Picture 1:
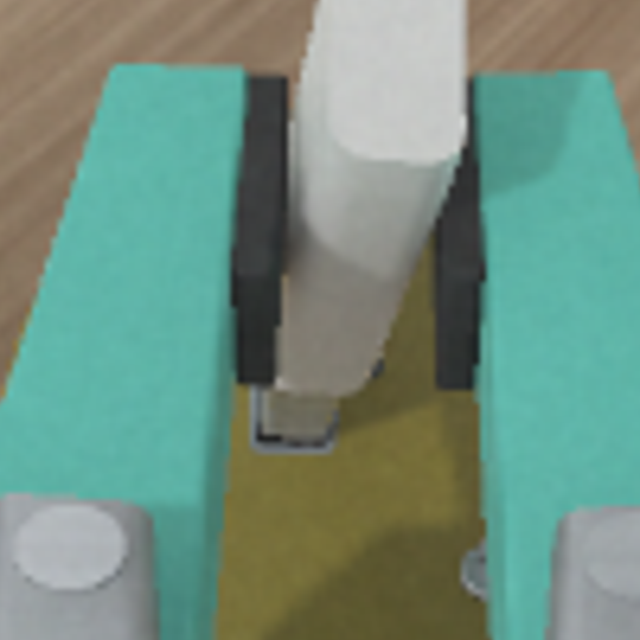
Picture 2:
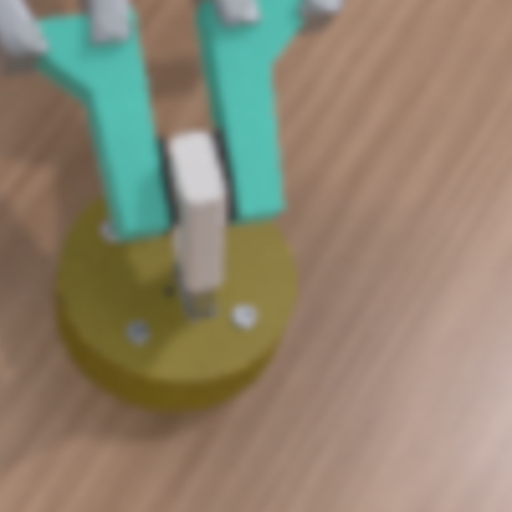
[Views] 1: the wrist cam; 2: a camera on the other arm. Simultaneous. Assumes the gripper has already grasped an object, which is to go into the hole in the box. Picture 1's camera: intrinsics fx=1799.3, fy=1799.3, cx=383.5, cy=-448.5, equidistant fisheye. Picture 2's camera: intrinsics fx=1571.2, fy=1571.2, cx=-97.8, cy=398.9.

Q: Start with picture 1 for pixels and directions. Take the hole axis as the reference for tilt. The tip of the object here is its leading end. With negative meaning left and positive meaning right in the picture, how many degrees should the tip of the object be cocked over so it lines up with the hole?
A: 8°
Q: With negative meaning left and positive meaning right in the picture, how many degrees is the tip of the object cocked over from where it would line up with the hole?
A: -8°
